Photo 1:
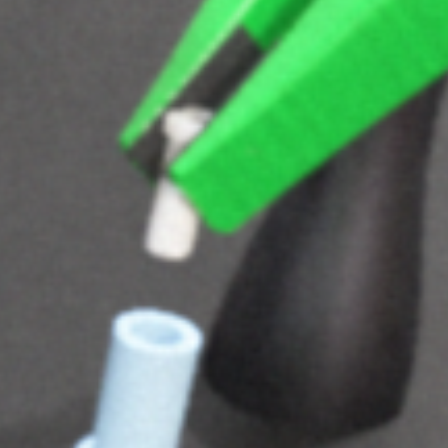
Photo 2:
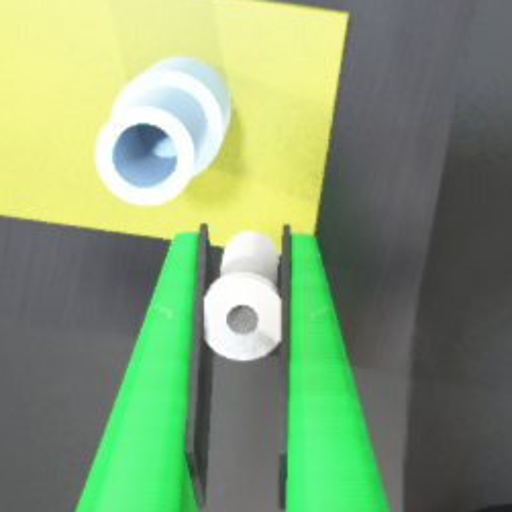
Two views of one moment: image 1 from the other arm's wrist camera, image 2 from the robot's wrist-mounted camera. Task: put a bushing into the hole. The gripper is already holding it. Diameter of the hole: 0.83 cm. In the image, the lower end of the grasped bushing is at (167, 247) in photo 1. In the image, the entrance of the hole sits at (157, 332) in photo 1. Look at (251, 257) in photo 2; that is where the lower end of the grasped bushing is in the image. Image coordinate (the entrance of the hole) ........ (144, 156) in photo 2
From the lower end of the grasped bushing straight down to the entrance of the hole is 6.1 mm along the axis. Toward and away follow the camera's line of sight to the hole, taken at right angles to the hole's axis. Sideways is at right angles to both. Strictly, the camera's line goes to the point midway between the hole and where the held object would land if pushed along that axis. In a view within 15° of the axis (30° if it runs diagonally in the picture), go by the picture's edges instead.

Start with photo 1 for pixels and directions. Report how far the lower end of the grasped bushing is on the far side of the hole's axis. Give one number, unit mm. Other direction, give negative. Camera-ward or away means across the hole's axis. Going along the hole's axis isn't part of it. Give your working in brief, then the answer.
Photo 1: leading end at (167, 247), hole at (157, 332)
Photo 2: leading end at (251, 257), hole at (144, 156)
Let g be the gap along the axis, d the offset away from photo 1's camera, and s the offset to the right in photo 1
s ≈ -1.0 mm
In photo 1 it looks 13.4 mm out along the axis: 0.89 g + 0.46 d = 13.4
In photo 2 it looks 17.4 mm across the axis (right is positive): 1.0 d - 0.1 s = 17.4
Solving: g = 6.1 mm, d = 17.3 mm
Answer: 17.3
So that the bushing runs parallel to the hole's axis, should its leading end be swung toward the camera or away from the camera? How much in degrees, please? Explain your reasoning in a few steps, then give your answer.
If it were straight, the bushing would be seen about 66° from end-on
It's seen about 66° from end-on
Its rear end leans 66 - 66 = 0°
Answer: 0°
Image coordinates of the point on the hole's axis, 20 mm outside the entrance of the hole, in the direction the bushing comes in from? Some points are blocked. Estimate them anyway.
(182, 210)
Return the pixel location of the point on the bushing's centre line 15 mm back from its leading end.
(188, 157)
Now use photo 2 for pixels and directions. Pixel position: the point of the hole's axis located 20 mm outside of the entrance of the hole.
(118, 190)
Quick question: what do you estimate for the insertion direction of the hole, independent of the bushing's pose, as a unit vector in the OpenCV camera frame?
[0.02, -0.27, 0.96]
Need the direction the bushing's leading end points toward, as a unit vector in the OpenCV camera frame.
[0.02, -0.30, 0.95]
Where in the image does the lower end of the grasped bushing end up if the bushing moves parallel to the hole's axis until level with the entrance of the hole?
(252, 244)
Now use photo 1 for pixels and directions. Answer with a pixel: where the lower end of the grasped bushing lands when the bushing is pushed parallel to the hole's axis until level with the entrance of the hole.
(160, 281)
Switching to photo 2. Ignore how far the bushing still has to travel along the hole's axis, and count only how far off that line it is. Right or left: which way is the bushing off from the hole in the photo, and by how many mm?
Right, 13.3 mm
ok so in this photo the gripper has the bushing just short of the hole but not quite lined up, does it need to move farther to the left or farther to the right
farther to the left
